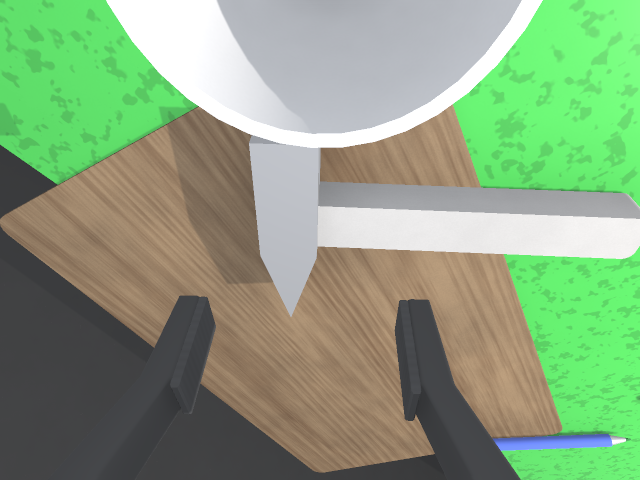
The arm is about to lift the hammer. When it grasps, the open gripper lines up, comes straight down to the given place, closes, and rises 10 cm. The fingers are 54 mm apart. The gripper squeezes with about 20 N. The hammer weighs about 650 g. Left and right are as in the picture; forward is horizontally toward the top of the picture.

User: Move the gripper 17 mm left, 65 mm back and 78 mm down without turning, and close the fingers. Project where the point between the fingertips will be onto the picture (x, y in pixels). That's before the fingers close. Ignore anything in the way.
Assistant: (285, 276)

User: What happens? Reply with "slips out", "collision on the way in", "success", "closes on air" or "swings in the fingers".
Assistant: closes on air

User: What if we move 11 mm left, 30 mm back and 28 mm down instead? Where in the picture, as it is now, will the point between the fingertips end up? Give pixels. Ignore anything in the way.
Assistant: (283, 306)

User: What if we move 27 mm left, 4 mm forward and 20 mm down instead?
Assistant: (223, 253)

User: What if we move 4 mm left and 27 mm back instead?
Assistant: (295, 364)

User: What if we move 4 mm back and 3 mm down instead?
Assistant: (304, 315)

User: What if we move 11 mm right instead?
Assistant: (341, 314)

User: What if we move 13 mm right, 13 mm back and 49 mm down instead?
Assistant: (344, 237)

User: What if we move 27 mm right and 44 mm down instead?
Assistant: (384, 222)

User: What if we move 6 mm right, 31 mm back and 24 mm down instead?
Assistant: (326, 317)
